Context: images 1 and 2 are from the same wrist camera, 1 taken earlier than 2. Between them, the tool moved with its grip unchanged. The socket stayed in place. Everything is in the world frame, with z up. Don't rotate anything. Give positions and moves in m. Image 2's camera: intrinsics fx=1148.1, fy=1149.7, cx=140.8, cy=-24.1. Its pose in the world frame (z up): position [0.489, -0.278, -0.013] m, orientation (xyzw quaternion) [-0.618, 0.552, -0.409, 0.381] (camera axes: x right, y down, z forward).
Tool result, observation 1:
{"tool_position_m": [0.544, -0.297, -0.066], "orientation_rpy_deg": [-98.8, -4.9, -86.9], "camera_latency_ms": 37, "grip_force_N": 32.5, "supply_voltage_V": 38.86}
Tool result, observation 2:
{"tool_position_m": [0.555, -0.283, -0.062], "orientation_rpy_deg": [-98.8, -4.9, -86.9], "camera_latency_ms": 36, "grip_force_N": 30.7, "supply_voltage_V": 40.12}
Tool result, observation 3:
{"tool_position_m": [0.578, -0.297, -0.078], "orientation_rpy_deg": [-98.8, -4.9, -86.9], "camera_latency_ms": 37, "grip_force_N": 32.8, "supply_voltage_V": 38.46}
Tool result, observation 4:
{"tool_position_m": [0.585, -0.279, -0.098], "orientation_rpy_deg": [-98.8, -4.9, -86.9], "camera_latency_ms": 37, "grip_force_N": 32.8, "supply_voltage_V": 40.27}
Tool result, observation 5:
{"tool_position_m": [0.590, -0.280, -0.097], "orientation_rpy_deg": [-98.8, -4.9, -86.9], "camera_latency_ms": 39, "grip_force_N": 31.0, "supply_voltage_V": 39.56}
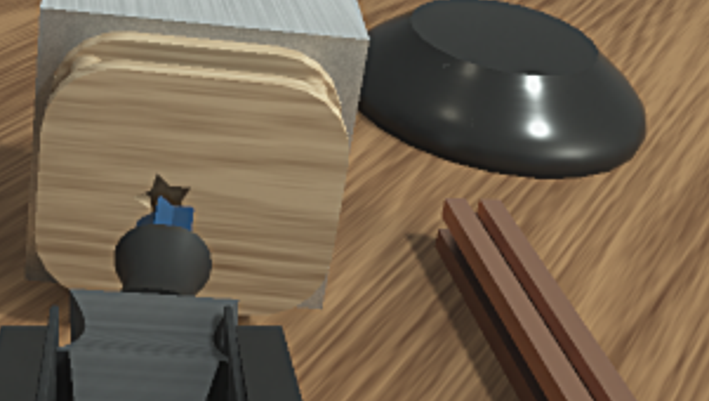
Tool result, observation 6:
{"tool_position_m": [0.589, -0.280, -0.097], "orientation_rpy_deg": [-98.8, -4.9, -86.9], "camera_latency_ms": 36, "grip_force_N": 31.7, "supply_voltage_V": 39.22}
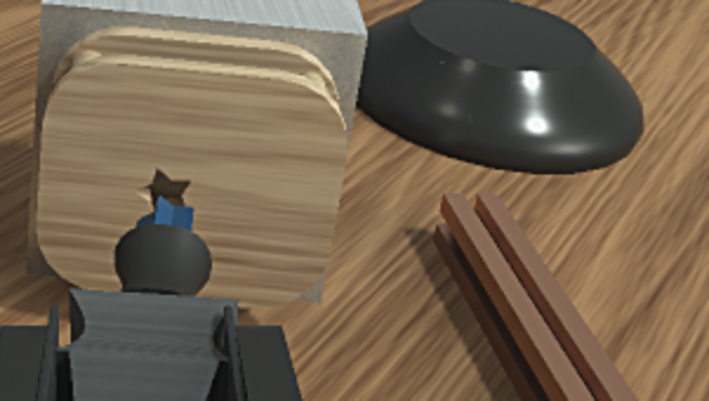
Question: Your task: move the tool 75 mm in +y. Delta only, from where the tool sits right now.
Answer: [0.000, 0.075, 0.000]
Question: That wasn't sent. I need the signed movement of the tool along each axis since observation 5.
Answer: [-0.001, 0.000, 0.000]
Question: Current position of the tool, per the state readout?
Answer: [0.589, -0.280, -0.097]
